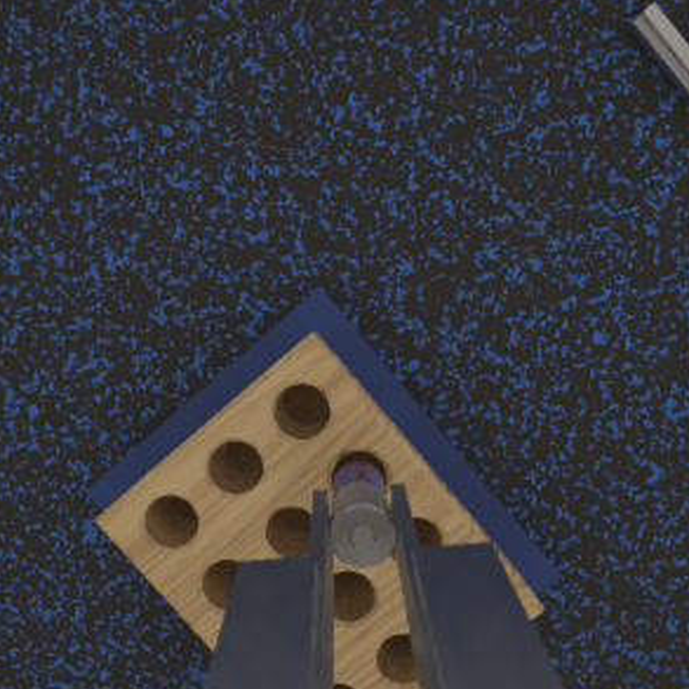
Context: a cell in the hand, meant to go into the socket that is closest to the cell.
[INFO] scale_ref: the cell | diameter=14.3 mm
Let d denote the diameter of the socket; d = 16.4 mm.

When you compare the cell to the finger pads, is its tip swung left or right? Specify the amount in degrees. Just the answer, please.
0 degrees
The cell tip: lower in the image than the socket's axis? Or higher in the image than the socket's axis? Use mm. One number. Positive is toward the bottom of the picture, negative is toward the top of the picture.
+1.0
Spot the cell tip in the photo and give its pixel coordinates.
[358, 484]
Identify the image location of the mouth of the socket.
[359, 479]
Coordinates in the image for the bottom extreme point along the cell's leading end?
[358, 508]
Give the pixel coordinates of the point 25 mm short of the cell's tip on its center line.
[360, 507]
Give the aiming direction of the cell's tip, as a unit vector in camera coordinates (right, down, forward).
[0.04, -0.13, 0.99]
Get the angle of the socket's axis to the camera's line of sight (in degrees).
13
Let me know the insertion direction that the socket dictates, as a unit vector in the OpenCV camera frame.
[0.04, -0.14, 0.99]
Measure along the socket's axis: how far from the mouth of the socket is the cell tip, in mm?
Unclear when looking along the axis: about 0 to 16 mm. A side view would help.
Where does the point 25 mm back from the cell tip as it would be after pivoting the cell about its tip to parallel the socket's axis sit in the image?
[360, 508]
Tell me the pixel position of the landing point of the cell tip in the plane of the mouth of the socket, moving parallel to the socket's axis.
[358, 482]
